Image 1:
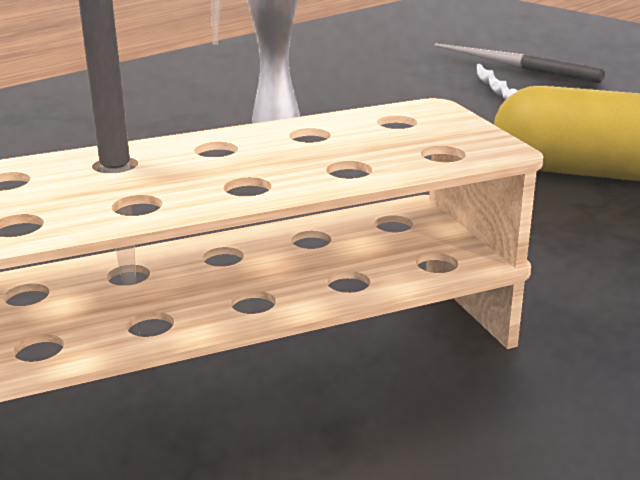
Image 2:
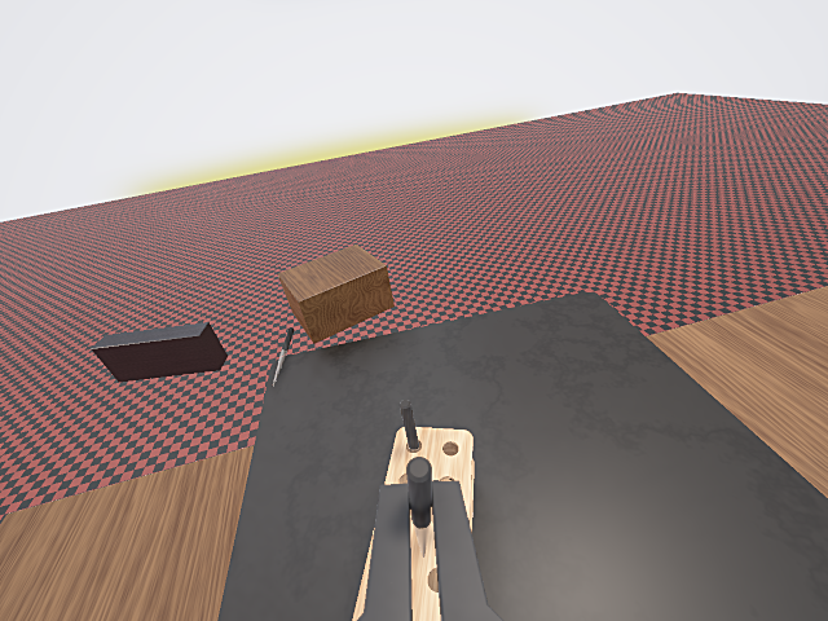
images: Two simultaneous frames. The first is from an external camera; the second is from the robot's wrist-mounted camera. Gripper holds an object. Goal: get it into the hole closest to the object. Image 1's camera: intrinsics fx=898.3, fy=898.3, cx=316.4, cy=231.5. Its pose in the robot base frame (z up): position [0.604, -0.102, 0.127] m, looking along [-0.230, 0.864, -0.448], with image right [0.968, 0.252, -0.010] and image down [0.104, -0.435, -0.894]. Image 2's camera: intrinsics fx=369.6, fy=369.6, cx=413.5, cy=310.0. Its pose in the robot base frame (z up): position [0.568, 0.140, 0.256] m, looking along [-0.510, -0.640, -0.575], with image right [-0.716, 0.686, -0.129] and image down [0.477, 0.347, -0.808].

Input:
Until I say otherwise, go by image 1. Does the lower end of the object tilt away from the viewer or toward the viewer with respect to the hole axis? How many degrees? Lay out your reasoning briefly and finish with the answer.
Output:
If it were straight, the object would be seen about 75° from end-on
It's seen about 84° from end-on
Its rear end leans 84 - 75 = 9° away from the viewer, so its lower end points toward the viewer
=> Toward, 9 deg

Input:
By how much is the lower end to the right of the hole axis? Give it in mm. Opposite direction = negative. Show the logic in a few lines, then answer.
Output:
Lower end at [215, 44], hole at [216, 149]
Gap along the axis ≈ 25.5 mm
Pushed straight in, it lands at [221, 155]
Its miss has a component of 5.3 px to the right
Scale that way ≈ 4.38 px/mm
Offset = 5.3 / 4.38 = 1.2 mm
=> 1.2

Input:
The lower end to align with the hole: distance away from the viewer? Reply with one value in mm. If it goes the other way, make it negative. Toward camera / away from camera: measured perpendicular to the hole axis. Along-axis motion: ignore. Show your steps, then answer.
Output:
Image 1: lower end at [215, 44], hole at [216, 149]
Image 2: lower end at [423, 555], hole at [437, 579]
Let g be the gap along the axis, d the offset away from image 1's camera, and s the offset to the right in image 1
s ≈ 1.2 mm
In image 1 it looks 22.4 mm out along the axis: 0.93 g + 0.36 d = 22.4
In image 2 it looks -3.8 mm across the axis (right is positive): 0.8 d - 0.6 s = -3.8
Solving: g = 25.6 mm, d = -3.8 mm
=> 3.8

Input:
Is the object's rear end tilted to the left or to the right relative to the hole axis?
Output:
Right
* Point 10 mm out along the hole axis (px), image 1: [213, 108]
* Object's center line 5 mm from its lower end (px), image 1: [215, 20]
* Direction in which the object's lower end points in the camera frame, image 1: [-0.07, 0.95, 0.29]
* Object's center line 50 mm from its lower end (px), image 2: [421, 519]
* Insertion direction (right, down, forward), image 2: [0.13, 0.81, 0.58]
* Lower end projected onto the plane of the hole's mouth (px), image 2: [429, 578]
